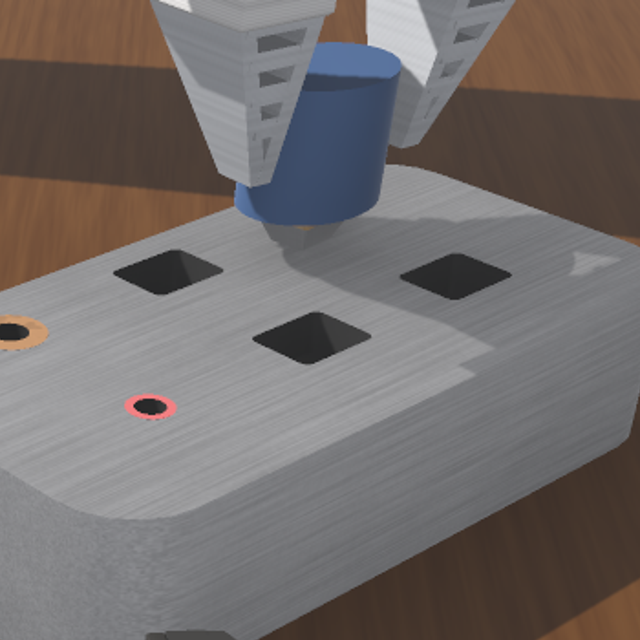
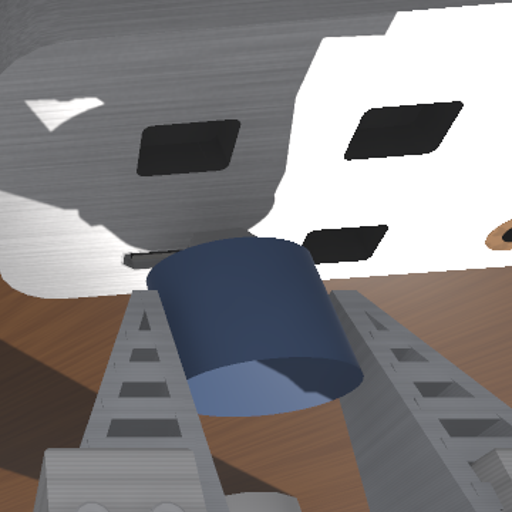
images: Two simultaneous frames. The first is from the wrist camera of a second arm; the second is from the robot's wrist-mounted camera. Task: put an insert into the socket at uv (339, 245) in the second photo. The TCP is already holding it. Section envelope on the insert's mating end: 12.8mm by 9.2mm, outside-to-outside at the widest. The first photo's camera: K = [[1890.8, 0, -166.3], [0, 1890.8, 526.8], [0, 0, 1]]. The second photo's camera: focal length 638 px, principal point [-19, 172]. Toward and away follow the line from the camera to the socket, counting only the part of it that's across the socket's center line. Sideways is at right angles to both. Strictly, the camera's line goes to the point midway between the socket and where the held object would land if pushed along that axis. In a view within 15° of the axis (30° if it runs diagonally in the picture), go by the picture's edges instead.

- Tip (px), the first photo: [301, 238]
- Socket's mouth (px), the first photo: [168, 271]
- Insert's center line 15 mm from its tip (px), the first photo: [314, 146]
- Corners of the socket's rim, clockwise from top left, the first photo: [108, 272], [176, 247], [228, 270], [160, 297]
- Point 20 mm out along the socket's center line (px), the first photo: [178, 148]
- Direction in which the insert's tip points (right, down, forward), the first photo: [-0.01, 0.85, 0.52]
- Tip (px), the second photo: [217, 240]
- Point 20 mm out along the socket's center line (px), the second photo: [392, 344]
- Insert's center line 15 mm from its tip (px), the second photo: [240, 314]
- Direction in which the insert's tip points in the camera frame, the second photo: [0.00, -0.72, 0.69]
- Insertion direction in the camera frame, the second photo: [-0.04, -0.72, 0.69]
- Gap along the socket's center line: 0.8 mm
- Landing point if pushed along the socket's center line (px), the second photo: [215, 237]
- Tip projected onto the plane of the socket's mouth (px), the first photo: [300, 242]
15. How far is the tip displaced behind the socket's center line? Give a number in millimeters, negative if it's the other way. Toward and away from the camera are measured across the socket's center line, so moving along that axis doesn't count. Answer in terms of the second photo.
-15.7
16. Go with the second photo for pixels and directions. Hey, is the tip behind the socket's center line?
No
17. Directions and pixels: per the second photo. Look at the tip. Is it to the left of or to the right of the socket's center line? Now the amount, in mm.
18.6 mm left
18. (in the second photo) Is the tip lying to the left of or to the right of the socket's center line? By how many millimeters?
18.6 mm left
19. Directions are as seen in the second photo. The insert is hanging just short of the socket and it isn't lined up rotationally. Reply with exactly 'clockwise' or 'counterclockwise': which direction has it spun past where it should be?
counterclockwise
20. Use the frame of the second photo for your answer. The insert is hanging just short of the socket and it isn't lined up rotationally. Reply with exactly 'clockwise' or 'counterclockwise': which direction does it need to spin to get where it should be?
clockwise
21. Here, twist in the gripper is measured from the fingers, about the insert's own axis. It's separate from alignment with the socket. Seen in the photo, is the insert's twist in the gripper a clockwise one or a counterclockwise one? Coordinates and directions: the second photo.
It's a counterclockwise twist.
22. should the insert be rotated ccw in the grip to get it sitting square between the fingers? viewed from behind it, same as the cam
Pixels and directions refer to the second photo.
no
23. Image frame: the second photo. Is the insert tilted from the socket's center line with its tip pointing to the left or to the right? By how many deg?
2 degrees right
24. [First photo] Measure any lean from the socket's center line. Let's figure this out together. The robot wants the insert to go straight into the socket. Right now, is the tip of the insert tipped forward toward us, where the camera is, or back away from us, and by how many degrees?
Forward toward us, 2 degrees.
